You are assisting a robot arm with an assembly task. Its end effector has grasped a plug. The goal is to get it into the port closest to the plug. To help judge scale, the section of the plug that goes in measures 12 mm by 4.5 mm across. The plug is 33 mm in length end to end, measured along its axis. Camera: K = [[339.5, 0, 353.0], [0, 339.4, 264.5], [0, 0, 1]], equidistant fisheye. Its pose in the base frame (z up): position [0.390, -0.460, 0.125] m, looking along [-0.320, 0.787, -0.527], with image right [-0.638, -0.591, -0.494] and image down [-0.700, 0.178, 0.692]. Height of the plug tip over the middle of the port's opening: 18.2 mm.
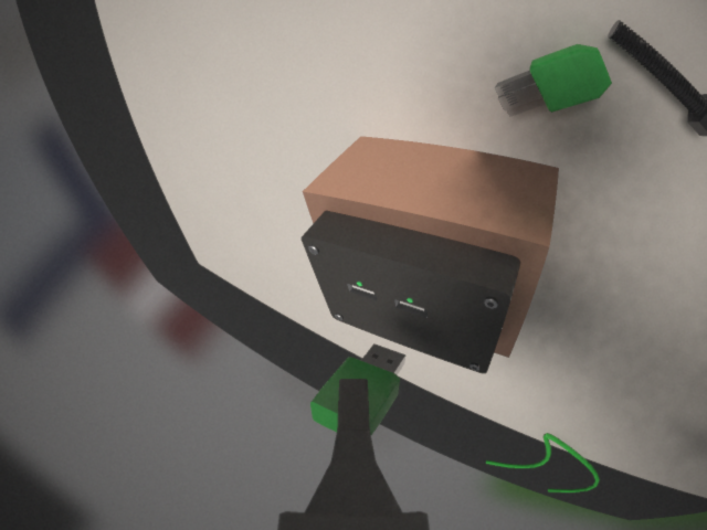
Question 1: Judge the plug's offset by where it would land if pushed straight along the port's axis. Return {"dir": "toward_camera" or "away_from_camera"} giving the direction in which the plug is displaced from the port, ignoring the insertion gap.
{"dir": "away_from_camera"}
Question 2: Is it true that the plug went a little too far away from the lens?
Yes
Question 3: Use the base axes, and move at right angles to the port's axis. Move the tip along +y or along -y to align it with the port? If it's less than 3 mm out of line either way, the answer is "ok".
ok
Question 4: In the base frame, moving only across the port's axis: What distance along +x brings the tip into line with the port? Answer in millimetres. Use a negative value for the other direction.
2.0
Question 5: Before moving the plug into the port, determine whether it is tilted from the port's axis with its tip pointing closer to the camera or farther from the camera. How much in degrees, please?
20 degrees farther
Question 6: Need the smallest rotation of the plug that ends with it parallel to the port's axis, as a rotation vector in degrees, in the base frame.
[-14, -16, 0]
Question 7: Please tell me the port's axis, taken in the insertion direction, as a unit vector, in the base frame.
[0.00, 0.00, -1.00]
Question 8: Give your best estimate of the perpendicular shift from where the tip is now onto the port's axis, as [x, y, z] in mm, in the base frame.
[2.0, -1.4, 0.0]
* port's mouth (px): (411, 308)
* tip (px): (389, 353)
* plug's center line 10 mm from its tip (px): (376, 371)
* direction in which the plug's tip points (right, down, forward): [0.50, -0.42, 0.76]
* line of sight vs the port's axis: 59 degrees
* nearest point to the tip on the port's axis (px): (388, 349)
